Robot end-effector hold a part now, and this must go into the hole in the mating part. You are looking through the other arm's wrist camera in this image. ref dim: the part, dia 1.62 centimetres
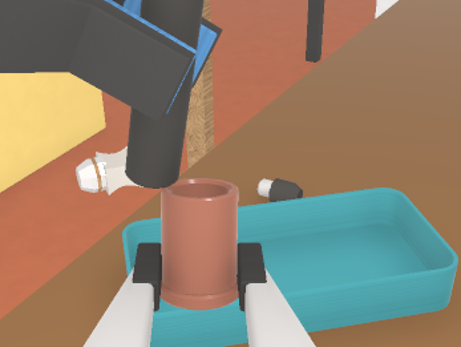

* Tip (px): (151, 176)
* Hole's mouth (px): (199, 188)
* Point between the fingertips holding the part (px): (192, 74)
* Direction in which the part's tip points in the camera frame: [-0.14, 0.85, 0.50]
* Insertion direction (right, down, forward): [0.00, 0.96, 0.28]
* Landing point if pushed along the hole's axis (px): (151, 183)

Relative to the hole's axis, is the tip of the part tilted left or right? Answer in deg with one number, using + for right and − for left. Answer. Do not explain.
-7.5

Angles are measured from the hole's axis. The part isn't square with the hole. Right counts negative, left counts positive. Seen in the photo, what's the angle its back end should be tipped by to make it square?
7.5°

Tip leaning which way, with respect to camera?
Away from the camera.

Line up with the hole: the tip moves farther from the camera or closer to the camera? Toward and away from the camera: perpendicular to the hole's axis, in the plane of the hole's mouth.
Closer
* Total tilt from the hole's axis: 16.1°
